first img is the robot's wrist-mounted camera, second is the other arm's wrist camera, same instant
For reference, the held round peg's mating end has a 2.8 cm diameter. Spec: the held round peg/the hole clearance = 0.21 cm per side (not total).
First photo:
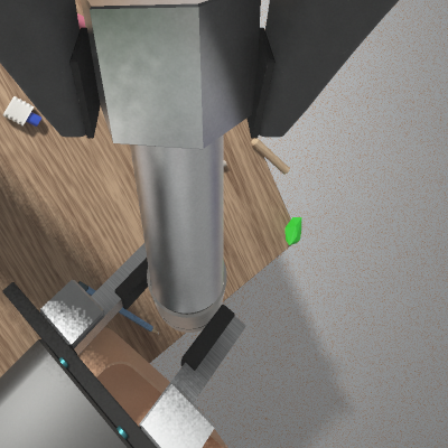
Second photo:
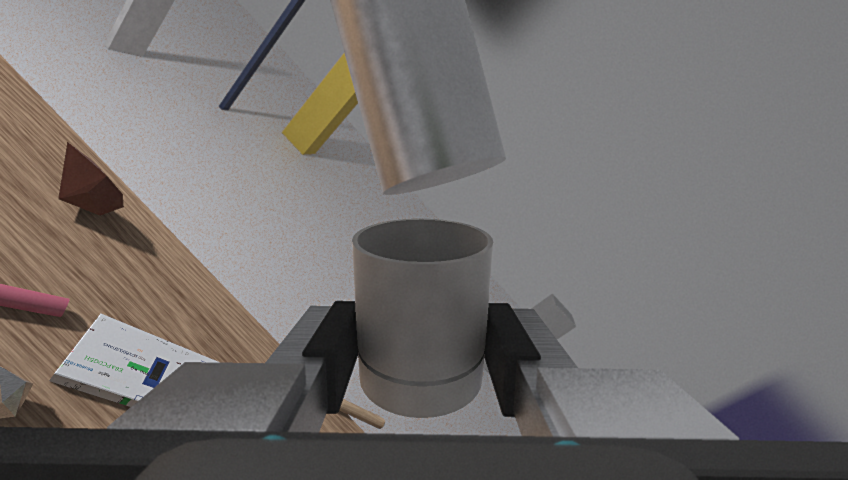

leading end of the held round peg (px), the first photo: (186, 280)
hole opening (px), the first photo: (186, 274)
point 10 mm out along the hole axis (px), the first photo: (186, 267)
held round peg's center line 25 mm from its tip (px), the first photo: (183, 233)
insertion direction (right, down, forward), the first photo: [0.06, 0.57, 0.82]
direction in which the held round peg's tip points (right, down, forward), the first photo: [0.07, 0.85, 0.52]
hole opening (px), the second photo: (422, 237)
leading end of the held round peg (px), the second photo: (443, 177)
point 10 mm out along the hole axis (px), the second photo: (423, 197)
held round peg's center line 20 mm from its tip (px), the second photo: (420, 89)
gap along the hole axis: 15.8 mm
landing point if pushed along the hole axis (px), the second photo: (441, 244)
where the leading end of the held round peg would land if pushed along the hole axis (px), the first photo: (187, 289)
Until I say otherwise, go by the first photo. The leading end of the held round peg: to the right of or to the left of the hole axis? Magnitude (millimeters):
0.4 mm right
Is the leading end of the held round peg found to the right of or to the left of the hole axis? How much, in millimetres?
0.4 mm right
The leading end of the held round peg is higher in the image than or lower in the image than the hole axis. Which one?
lower
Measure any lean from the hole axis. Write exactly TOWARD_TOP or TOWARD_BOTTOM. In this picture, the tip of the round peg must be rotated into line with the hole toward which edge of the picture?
TOWARD_TOP
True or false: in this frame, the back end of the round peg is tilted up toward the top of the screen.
True
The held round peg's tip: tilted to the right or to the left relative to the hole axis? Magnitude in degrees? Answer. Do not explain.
1° right
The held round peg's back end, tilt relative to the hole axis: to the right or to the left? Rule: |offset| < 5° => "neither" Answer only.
neither
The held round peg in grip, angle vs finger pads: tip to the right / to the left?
right
